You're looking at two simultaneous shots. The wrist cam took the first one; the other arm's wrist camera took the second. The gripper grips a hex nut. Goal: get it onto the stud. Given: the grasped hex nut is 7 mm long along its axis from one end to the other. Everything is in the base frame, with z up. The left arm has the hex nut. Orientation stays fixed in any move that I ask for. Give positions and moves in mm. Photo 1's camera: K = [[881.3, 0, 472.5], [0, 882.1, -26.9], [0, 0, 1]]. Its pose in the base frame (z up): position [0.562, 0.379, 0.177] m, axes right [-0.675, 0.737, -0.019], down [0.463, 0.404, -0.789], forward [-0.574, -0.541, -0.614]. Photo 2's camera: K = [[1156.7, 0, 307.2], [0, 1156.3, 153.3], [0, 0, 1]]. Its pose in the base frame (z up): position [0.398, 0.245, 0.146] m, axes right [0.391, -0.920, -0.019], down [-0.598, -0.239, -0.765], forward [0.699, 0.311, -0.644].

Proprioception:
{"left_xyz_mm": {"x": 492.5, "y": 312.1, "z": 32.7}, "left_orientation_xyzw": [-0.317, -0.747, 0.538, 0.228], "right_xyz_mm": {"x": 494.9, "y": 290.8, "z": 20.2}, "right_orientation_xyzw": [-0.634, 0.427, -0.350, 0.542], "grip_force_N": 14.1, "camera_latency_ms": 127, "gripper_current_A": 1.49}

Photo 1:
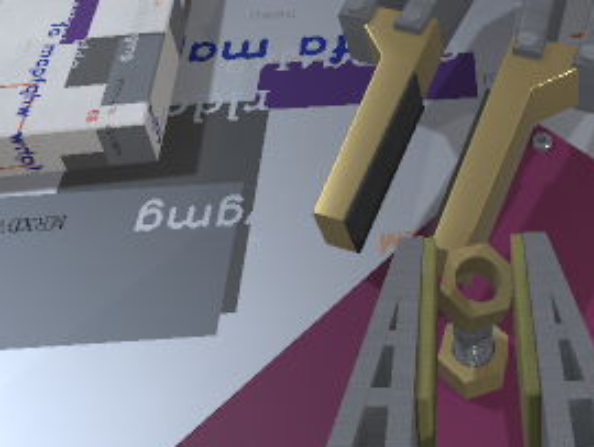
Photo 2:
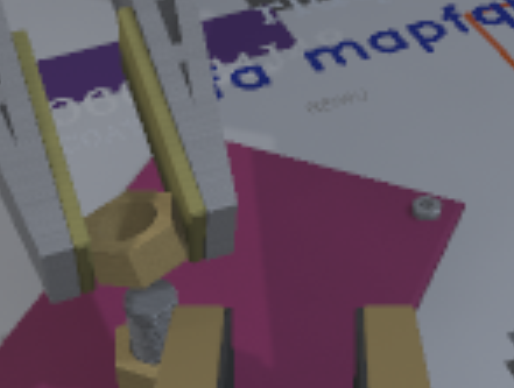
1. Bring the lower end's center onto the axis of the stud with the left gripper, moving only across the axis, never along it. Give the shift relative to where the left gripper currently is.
{"x": -0.1, "y": -0.1, "z": 0.0}

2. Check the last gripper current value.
1.49 A

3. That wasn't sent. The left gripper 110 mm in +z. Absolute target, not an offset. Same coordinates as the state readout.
{"x": 492.5, "y": 312.1, "z": 142.7}
